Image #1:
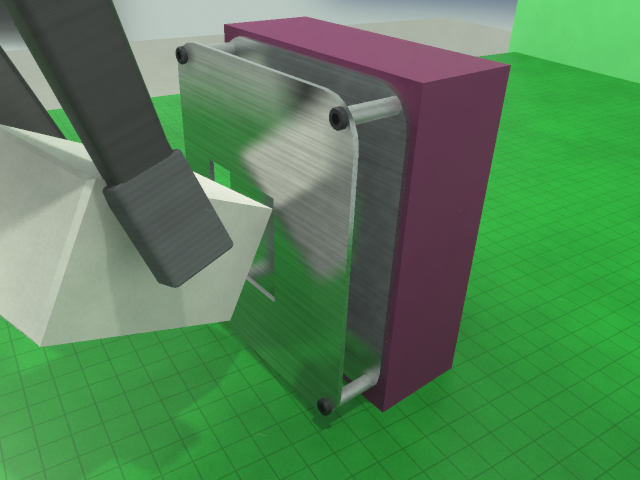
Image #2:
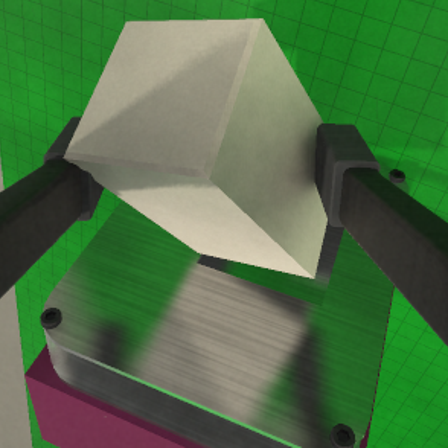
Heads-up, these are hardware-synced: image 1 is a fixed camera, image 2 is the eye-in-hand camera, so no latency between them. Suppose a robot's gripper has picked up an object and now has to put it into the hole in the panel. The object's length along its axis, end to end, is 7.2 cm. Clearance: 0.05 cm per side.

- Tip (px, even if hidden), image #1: [208, 241]
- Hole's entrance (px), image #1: [241, 229]
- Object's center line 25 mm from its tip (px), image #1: [156, 238]
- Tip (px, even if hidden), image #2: [271, 205]
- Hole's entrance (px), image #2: [276, 237]
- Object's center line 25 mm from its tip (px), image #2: [240, 172]
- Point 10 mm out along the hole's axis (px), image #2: [279, 215]
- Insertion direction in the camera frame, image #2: [-0.03, 0.84, 0.55]
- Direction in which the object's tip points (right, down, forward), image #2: [0.41, 0.53, 0.74]
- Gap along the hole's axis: 14.5 mm
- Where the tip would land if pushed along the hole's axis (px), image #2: [267, 236]
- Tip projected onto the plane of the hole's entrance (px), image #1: [245, 229]

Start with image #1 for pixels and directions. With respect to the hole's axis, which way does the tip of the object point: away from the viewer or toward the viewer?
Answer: Away

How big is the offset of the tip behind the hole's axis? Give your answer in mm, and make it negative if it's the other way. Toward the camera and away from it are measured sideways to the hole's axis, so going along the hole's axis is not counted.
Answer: -2.8

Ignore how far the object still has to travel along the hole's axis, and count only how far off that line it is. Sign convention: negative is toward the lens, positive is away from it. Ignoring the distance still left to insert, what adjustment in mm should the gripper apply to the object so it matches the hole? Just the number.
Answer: 2.8

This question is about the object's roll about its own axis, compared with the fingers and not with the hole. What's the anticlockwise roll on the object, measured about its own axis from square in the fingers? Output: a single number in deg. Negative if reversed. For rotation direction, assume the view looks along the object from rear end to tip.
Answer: -18

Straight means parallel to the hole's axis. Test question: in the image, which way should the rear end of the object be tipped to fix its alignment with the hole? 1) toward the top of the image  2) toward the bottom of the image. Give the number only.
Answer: 2

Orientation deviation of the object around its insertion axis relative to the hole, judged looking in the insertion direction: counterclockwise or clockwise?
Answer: clockwise

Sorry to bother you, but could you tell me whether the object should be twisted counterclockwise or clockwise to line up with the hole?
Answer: Counterclockwise

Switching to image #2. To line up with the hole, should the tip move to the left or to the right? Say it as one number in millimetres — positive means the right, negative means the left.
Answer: +2.9

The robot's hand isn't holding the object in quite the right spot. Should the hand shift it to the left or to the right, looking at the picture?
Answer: It should shift it to the right.

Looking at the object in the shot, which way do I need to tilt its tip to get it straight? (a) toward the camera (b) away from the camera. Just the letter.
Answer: a

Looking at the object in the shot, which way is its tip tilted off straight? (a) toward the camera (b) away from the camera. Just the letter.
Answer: b
